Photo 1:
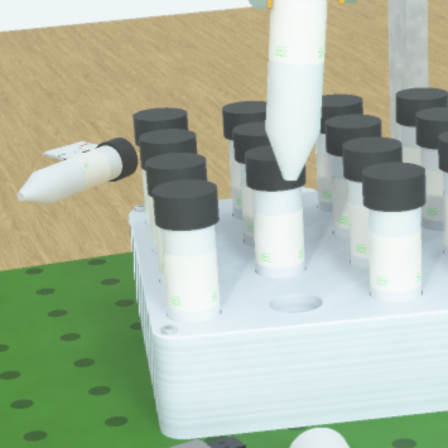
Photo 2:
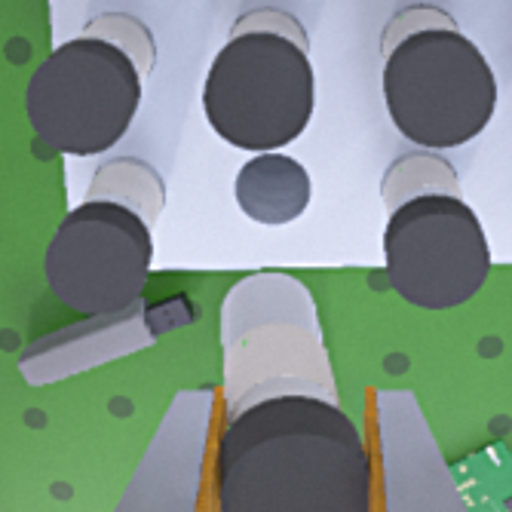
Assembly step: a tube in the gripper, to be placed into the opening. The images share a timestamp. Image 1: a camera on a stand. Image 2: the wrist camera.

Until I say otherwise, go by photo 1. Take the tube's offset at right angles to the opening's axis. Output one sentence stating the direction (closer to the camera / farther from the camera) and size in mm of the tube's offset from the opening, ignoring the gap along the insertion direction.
The tube is 3.3 mm closer to the camera.
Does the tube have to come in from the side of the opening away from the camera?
No
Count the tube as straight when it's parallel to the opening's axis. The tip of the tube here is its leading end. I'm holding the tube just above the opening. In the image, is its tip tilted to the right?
No
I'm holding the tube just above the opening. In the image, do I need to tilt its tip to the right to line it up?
Yes
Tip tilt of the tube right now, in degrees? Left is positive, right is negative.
+5.4°
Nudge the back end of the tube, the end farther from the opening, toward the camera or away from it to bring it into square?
Toward the camera
